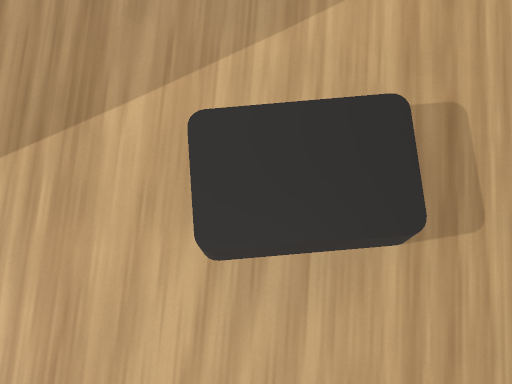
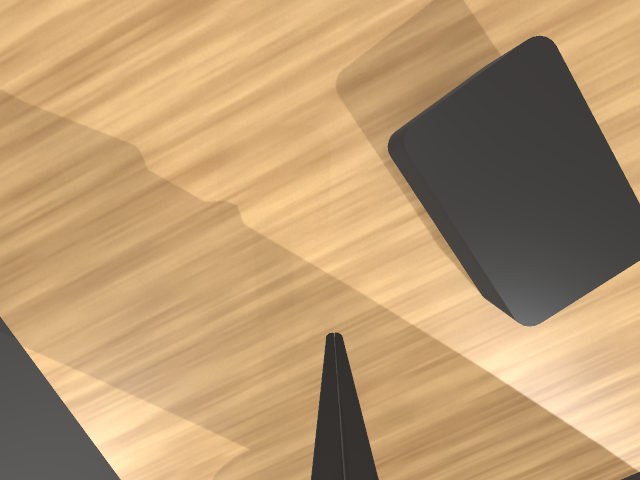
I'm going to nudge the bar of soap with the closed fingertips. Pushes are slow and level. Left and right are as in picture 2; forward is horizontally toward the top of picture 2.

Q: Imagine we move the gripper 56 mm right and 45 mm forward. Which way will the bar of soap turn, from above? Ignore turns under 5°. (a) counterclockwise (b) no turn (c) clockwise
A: b

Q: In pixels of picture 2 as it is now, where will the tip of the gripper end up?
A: (499, 210)

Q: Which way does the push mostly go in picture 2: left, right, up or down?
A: right

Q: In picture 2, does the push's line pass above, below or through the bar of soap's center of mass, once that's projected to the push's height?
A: Through it

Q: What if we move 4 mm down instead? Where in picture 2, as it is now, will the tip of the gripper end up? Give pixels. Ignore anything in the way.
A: (333, 330)
